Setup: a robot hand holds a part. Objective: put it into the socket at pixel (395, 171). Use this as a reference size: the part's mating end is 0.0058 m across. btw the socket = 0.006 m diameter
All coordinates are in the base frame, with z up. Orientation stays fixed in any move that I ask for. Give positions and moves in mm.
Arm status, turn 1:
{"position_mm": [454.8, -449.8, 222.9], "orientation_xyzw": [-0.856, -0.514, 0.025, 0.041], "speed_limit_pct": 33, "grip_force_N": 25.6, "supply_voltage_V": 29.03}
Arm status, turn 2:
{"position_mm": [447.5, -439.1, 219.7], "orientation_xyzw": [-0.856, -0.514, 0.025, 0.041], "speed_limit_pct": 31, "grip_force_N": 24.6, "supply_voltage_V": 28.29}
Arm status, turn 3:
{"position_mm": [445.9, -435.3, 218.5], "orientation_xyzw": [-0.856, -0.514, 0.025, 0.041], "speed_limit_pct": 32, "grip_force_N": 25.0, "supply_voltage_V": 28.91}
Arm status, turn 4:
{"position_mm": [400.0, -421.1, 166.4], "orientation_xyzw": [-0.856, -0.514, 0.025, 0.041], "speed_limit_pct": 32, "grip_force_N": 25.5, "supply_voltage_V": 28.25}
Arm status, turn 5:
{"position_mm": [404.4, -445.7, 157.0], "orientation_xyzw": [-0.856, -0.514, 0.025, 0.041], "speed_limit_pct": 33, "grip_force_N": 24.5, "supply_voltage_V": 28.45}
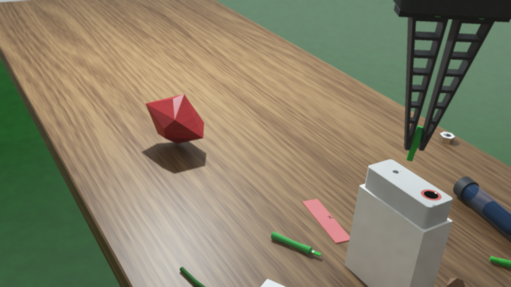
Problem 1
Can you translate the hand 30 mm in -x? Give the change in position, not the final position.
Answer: [-30.0, 0.0, 0.0]
